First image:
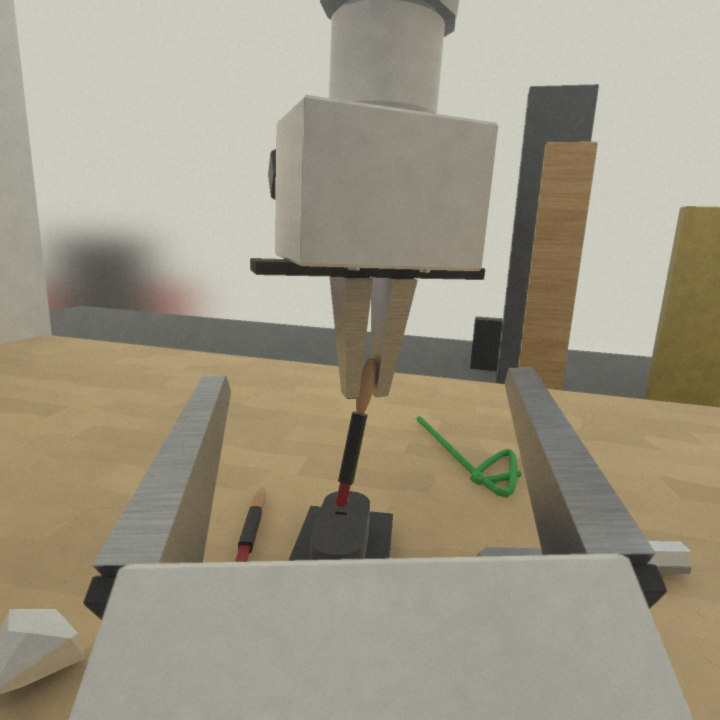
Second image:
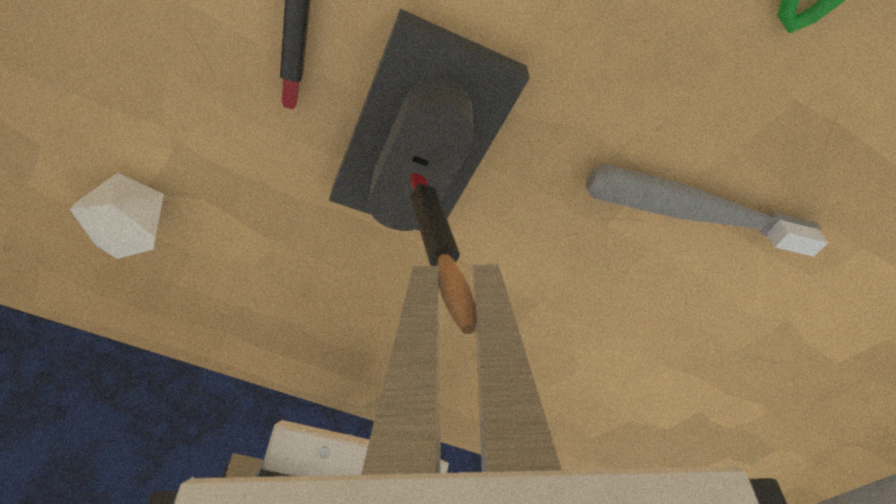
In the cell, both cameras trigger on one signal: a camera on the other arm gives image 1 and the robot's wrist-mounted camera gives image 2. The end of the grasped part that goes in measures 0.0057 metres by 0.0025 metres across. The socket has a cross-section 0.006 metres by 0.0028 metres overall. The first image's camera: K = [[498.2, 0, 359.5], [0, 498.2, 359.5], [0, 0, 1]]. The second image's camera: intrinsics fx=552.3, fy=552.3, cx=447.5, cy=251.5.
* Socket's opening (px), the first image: (341, 513)
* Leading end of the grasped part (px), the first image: (340, 506)
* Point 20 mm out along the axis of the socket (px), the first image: (342, 479)
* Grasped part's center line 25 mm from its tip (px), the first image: (350, 460)
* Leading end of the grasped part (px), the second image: (417, 175)
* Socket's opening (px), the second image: (420, 161)
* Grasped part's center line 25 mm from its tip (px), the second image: (429, 212)
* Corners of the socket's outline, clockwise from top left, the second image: (414, 155), (429, 161), (426, 166), (411, 161)
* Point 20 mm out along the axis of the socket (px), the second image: (418, 194)
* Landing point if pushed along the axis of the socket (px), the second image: (417, 166)
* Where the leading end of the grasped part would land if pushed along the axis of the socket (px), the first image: (340, 516)
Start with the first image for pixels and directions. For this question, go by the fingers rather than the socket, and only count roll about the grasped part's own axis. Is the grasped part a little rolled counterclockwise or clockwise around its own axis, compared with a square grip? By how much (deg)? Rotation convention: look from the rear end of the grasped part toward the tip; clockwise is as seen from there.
Clockwise, 30°
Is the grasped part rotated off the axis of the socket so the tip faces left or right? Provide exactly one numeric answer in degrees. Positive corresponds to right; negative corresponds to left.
-10
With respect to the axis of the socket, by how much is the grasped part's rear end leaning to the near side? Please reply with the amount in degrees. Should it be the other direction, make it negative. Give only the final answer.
-10
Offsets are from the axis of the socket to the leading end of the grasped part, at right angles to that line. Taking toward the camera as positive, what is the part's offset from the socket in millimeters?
2.6 mm
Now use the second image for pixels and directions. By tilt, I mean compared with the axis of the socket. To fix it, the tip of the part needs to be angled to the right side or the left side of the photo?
It needs to be angled to the right side.
